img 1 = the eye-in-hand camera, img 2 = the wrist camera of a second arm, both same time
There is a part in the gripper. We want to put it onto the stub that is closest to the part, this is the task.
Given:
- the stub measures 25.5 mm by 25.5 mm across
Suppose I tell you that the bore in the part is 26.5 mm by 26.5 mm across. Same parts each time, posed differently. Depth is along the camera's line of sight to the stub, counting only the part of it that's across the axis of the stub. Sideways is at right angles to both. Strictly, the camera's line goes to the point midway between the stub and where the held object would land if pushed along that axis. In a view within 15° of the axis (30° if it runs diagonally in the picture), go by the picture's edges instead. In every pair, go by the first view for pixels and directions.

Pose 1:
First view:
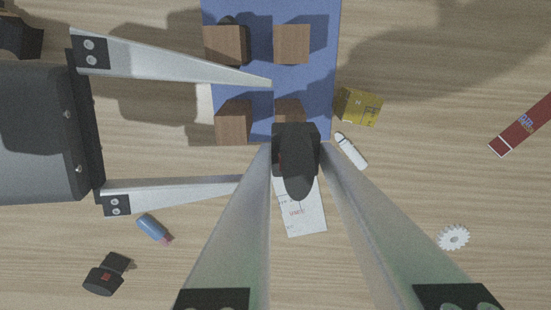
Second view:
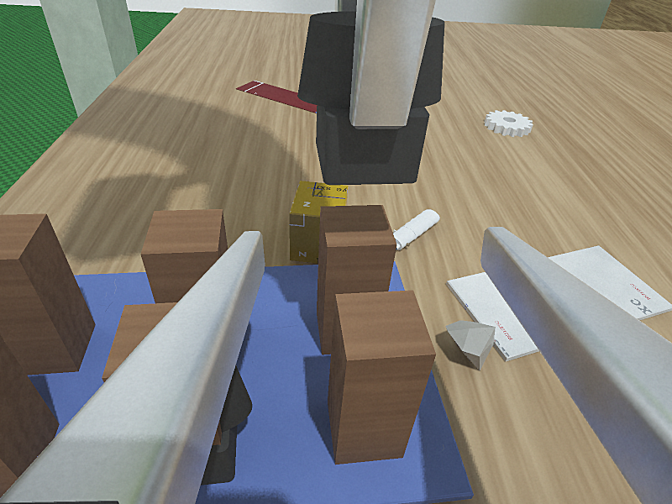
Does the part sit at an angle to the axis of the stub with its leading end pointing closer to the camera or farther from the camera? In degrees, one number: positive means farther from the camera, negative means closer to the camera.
0
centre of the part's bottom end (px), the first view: [292, 142]
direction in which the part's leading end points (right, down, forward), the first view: [-0.01, -0.42, 0.91]

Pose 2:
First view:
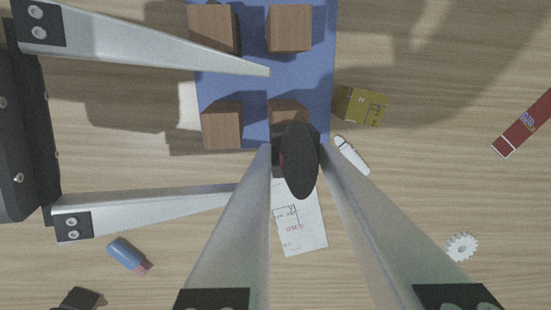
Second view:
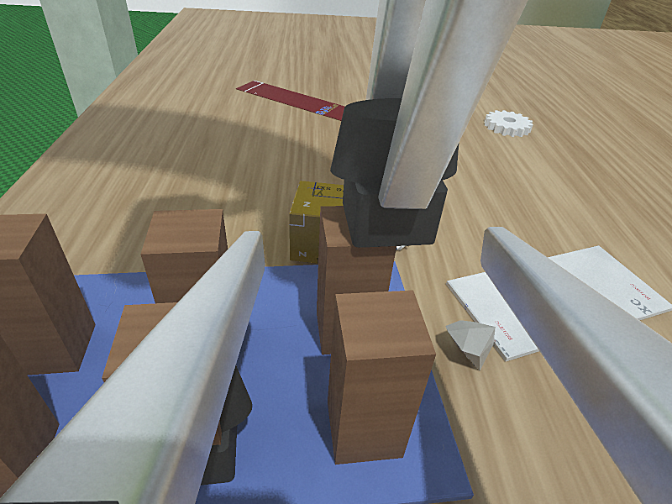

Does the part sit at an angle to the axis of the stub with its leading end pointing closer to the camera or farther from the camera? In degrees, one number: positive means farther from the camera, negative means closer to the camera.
0
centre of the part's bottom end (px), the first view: [290, 144]
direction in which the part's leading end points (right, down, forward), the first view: [-0.08, -0.35, 0.93]

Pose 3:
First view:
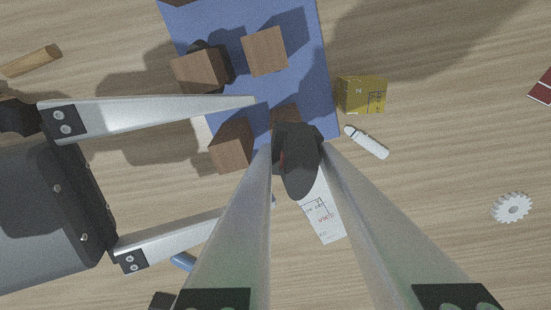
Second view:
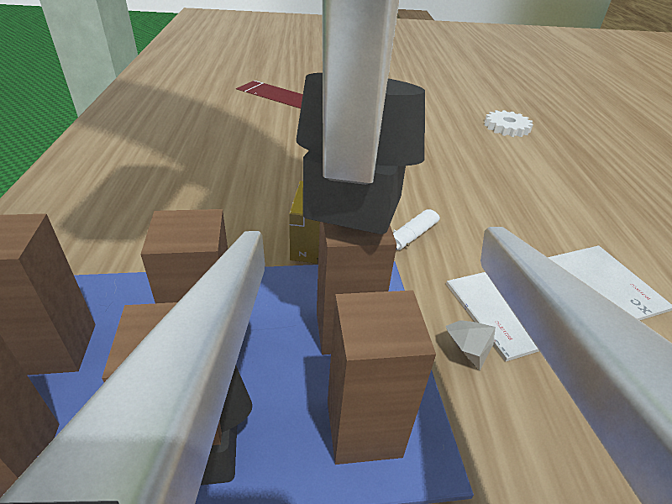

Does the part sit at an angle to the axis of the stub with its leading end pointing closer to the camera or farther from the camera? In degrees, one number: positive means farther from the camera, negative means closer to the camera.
0
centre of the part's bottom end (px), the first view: [291, 143]
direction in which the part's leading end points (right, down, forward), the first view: [-0.06, -0.40, 0.91]

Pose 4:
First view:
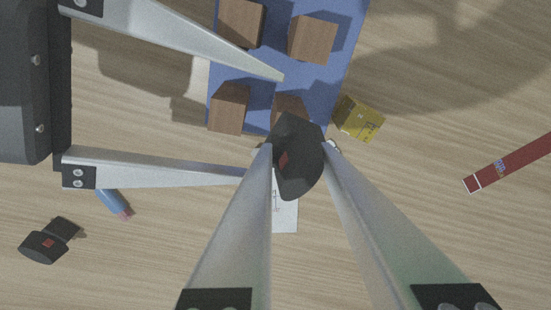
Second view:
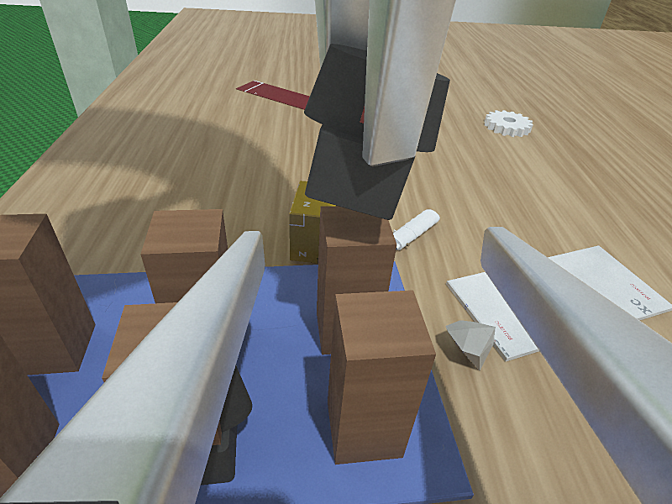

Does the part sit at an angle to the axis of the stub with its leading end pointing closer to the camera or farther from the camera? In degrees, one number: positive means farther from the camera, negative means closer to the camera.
-13
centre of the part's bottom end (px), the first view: [292, 135]
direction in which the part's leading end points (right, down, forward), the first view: [-0.06, -0.65, 0.75]

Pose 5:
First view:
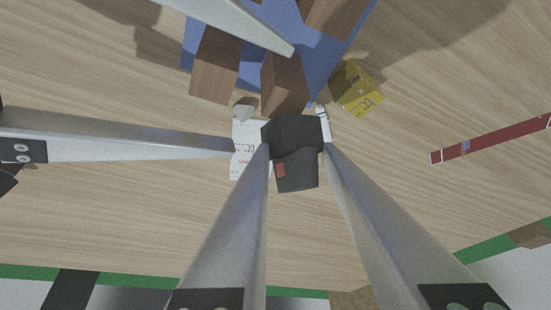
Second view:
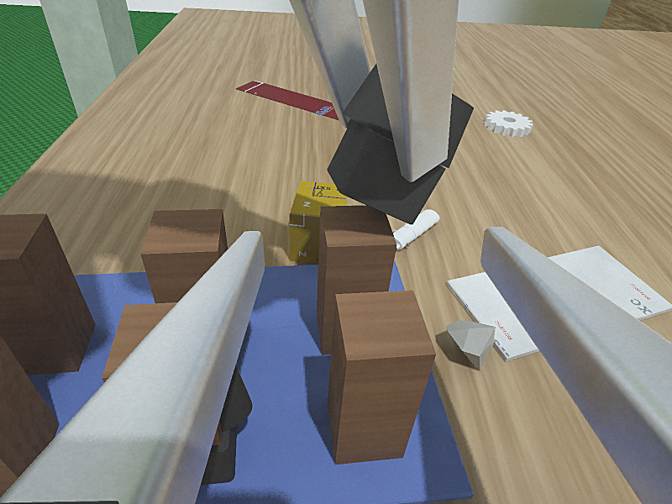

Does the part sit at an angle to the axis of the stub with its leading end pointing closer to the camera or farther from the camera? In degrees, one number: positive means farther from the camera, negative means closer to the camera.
-30
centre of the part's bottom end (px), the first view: [289, 122]
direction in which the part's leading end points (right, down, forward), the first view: [-0.10, -0.97, 0.21]

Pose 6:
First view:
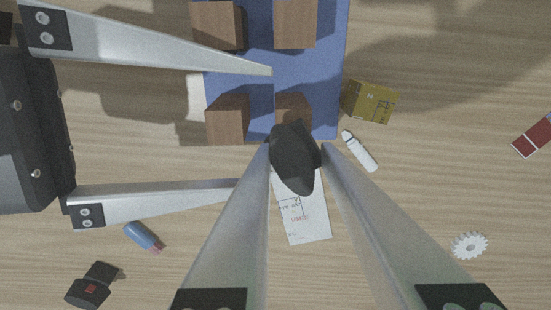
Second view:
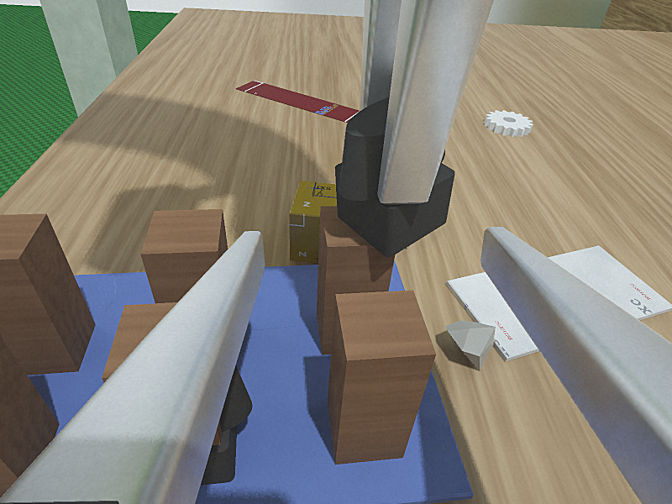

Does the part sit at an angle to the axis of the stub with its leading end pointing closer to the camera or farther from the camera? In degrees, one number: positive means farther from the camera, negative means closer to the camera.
7
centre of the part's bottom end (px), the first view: [293, 145]
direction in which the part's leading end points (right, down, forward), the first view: [0.08, -0.32, 0.94]
